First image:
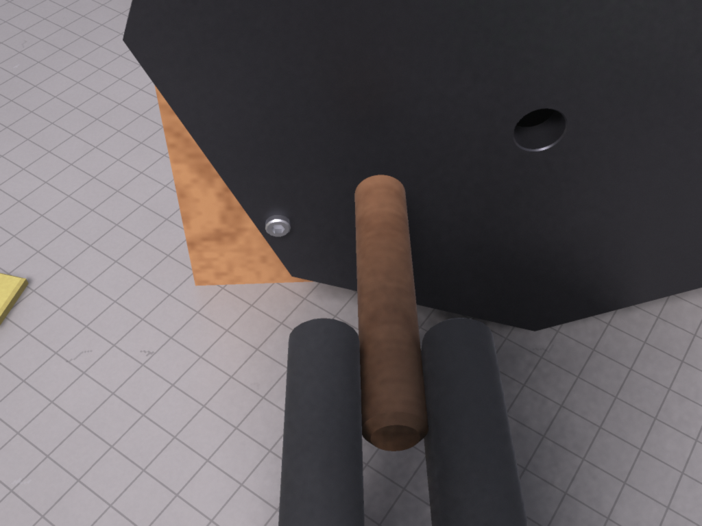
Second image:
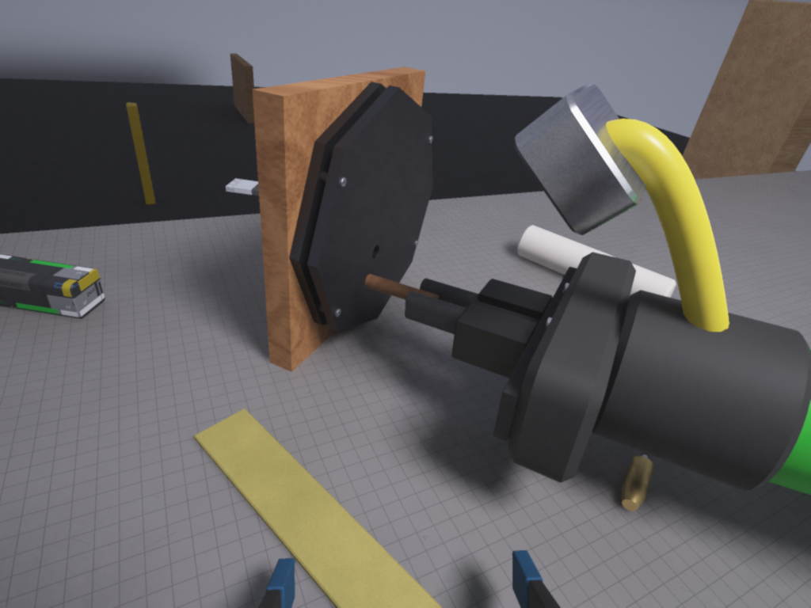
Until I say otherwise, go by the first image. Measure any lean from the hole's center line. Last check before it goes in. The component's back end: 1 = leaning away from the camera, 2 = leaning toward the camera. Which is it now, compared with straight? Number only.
2
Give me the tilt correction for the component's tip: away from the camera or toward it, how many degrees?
Toward the camera, 4.3°
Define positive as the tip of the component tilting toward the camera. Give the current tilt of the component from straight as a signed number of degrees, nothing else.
-4.3
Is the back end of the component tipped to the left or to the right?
left
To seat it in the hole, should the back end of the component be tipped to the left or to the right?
right
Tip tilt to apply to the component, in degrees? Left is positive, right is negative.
+2.0°
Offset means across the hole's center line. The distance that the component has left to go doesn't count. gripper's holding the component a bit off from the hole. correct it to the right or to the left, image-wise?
to the right
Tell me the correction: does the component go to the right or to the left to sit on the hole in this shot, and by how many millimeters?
To the right, 25.4 millimeters
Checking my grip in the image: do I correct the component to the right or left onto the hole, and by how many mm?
Right, 25.4 mm
